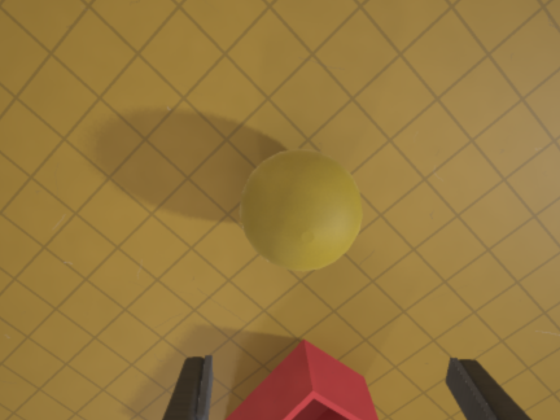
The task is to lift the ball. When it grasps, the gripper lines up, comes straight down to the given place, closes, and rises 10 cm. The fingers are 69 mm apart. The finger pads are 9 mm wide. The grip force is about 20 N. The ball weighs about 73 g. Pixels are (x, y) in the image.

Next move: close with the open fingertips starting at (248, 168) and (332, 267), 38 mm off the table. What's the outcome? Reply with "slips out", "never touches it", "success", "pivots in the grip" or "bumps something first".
success
